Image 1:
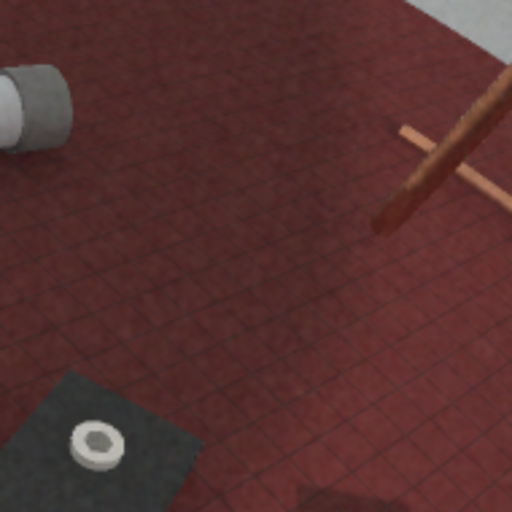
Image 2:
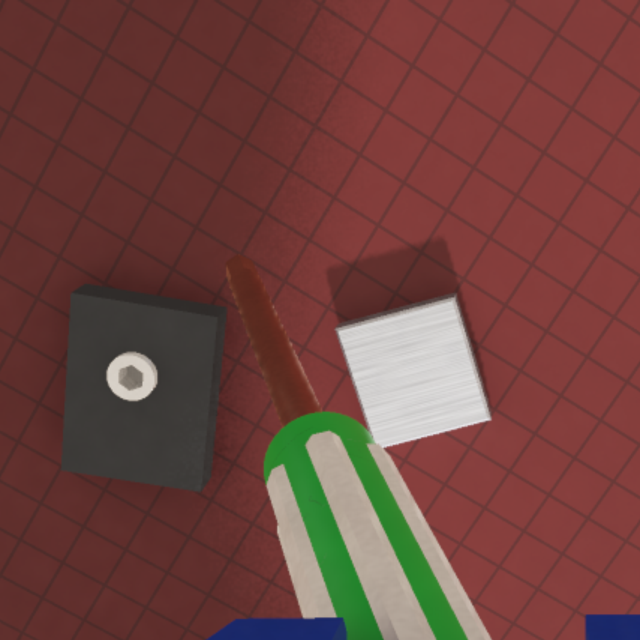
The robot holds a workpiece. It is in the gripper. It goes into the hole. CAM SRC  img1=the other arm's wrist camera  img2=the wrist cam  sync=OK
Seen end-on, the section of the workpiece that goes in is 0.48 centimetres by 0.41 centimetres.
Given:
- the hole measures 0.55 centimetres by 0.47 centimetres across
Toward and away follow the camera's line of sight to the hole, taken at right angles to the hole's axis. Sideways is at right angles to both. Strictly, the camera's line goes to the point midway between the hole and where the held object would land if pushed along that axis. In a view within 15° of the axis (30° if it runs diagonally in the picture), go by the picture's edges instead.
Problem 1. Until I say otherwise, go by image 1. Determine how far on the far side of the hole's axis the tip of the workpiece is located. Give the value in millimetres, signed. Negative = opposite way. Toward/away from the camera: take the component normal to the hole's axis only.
32.2
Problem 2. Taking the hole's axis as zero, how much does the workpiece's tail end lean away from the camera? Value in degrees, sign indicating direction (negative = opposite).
-2
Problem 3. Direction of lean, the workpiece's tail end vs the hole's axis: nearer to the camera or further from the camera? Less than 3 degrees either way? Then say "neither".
neither
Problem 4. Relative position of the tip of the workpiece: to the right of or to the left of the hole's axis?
right
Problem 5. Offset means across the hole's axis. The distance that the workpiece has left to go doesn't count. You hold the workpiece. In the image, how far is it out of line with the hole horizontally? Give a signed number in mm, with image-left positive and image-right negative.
-30.3 mm
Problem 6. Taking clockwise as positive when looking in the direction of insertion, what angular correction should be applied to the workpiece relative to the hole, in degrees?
10°
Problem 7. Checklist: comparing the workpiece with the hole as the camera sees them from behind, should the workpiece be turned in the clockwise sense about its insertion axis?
Yes
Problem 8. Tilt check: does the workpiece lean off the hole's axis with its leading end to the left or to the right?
left
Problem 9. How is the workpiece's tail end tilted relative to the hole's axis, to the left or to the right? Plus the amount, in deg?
right, 18 degrees
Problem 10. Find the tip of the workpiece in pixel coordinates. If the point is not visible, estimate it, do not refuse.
(378, 228)
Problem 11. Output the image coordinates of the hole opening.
(98, 441)
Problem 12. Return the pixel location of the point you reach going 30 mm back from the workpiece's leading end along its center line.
(493, 105)
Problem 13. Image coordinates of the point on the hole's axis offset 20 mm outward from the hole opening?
(126, 356)
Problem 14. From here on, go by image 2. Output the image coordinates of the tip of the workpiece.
(239, 268)
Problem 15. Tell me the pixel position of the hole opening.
(130, 378)
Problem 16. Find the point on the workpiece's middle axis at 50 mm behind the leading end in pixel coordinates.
(279, 363)
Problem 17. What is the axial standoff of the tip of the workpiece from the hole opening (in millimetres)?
40.3 mm
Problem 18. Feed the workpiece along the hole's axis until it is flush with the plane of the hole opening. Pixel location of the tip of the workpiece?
(286, 224)
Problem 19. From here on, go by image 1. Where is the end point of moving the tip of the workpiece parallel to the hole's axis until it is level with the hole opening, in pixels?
(298, 398)
